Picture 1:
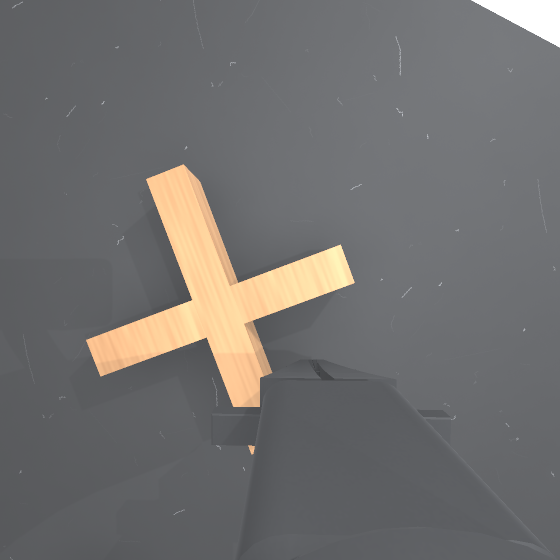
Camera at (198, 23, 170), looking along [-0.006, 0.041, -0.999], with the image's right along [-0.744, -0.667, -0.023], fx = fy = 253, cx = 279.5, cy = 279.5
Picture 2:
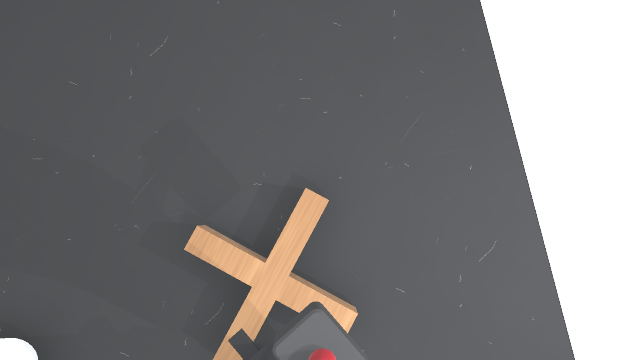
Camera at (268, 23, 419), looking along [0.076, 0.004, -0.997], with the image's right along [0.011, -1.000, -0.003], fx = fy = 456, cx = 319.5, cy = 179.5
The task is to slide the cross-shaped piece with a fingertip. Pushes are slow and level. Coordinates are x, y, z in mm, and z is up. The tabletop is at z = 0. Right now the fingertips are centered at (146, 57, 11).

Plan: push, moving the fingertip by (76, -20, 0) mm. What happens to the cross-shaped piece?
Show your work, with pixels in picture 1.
The push goes from (311, 366) to (243, 261).
In picture 1, it goes mostly up.
The center of mass is at (224, 308).
The push's line passes right of the center of mass.
Pushing up, right of the center of mass, turns it counterclockwise.
Answer: It slides, and turns counterclockwise by about 25° (seen from above).

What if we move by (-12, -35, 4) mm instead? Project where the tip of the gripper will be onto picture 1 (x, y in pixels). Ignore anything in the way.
(366, 339)

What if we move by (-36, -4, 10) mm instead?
(364, 407)
